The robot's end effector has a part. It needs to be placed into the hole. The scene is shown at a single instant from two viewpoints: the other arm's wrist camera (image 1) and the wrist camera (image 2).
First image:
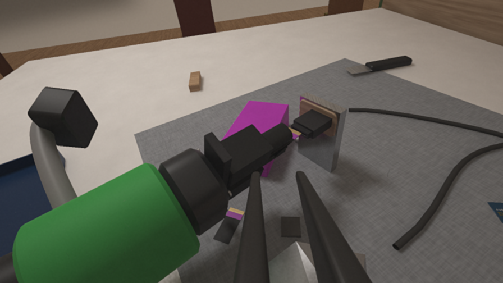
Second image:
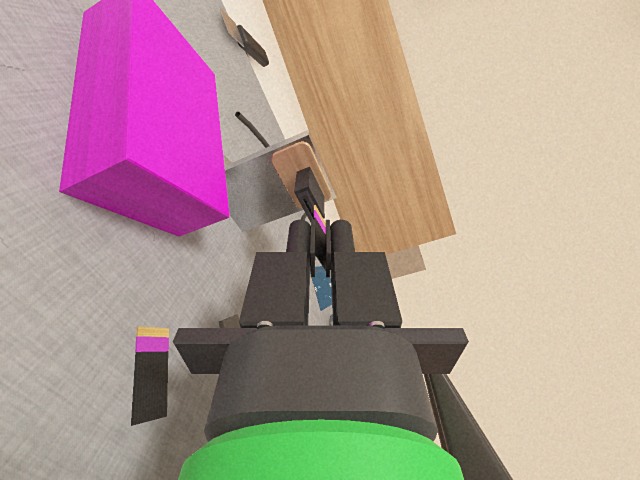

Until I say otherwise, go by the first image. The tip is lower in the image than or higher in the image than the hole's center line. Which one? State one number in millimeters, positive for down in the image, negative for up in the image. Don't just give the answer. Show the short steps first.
Tip at (294, 130), hole at (299, 131)
Gap along the axis ≈ 7.8 mm
Pushed straight in, it lands at (300, 126)
Its miss has a component of 4.1 px up in the image
Scale that way ≈ 1.1 px/mm
Offset = 4.1 / 1.1 = 3.7 mm
So: -3.7

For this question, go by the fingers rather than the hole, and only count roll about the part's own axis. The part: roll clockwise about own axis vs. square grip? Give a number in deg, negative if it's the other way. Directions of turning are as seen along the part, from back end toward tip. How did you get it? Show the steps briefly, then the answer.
Across its tip, its midline runs from (286, 126) to (301, 133)
Square in the fingers, that would run from (287, 124) to (300, 135)
So it's rolled about 23° counterclockwise
So: -23

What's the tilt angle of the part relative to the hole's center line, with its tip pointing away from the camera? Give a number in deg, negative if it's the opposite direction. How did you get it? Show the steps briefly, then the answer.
Tip at (294, 130)
10 mm back along its center line: (287, 136)
If it were straight, that would be at (285, 135)
The difference has a component of 0.4 px closer to the camera
At about 0.64 px/mm, that's 0.4 / 0.64 = 0.6 mm
Its back end leans asin(0.6 / 10) = 3° that way, so its tip points farther from the camera
So: 3

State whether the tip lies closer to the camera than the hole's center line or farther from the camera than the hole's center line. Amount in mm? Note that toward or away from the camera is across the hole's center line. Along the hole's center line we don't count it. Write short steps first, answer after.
The first image: tip at (294, 130), hole at (299, 131)
The second image: tip at (320, 214), hole at (309, 210)
Let g be the gap along the axis, d the offset away from the first image's camera, and s the offset downward in the first image
s ≈ -3.8 mm
In the first image it looks 3.0 mm out along the axis: 0.8 g + 0.6 d + 0.01 s = 3.0
In the second image it looks 6.2 mm across the axis (right is positive): -0.97 d - 0.25 s = 6.2
Solving: g = 7.9 mm, d = -5.4 mm
So: 5.4 mm closer
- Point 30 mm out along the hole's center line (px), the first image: (275, 146)
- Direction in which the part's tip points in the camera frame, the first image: [0.69, -0.54, 0.49]
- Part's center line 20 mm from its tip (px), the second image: (320, 240)
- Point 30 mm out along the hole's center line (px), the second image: (308, 242)
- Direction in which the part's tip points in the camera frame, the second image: [-0.01, -0.73, 0.68]
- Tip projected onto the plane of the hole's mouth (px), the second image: (320, 207)
